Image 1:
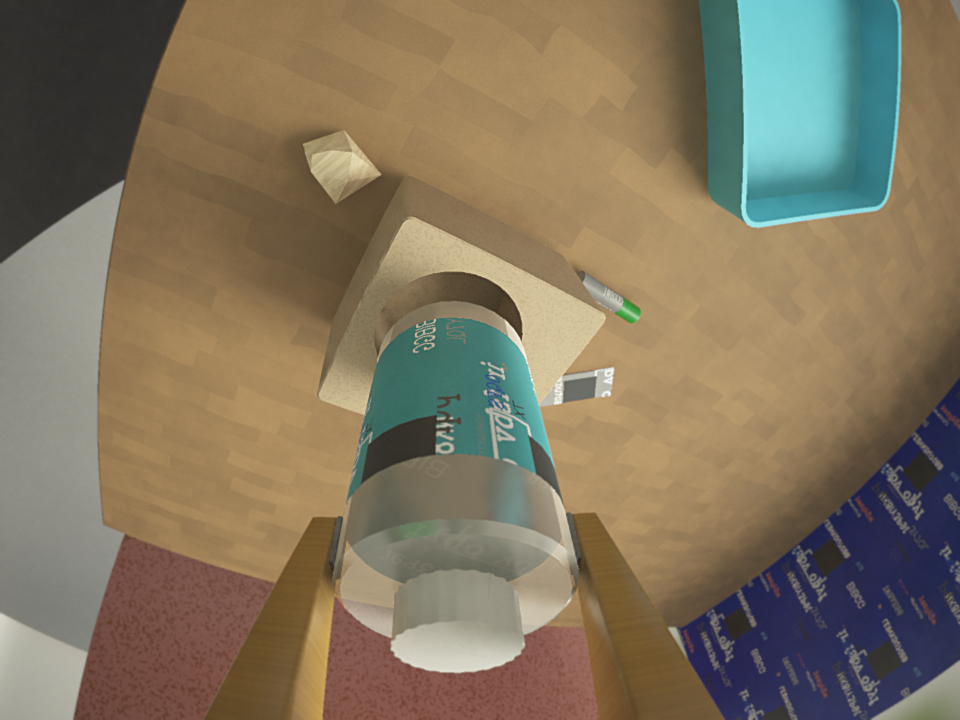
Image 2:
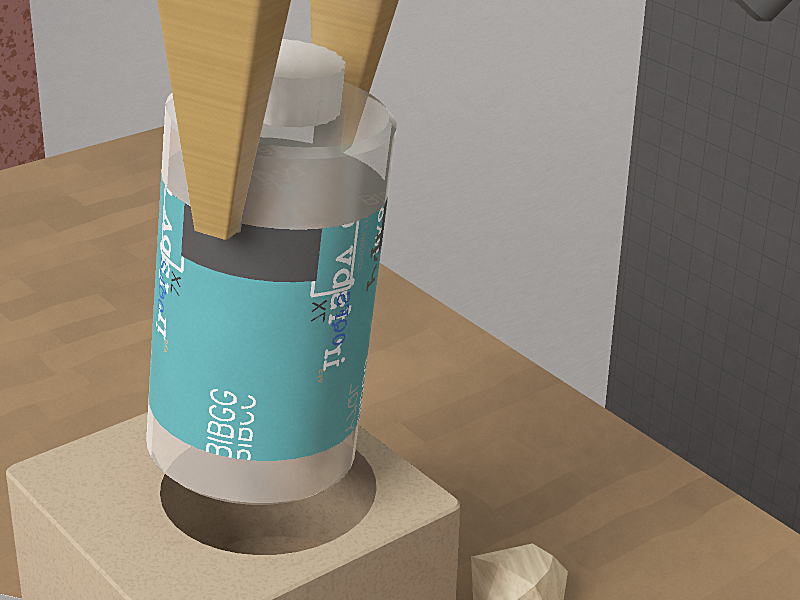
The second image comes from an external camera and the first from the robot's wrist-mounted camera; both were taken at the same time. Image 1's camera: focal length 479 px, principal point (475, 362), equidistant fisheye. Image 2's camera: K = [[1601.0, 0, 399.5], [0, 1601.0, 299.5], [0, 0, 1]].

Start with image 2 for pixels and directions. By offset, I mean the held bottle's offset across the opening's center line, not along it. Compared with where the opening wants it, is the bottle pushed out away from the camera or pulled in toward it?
Pushed out
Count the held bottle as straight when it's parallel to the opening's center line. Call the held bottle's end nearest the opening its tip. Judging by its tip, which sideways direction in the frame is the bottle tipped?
Left
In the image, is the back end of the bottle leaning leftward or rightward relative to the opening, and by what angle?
Rightward, 6°
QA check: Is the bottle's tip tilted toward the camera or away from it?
The tip is tilted 2° toward the camera.
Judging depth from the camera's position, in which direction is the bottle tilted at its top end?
Away from the camera's position
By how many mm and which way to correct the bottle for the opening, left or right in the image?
4 mm right
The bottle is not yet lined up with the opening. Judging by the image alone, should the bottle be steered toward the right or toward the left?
Toward the right
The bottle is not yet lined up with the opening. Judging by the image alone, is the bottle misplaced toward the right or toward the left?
Toward the left
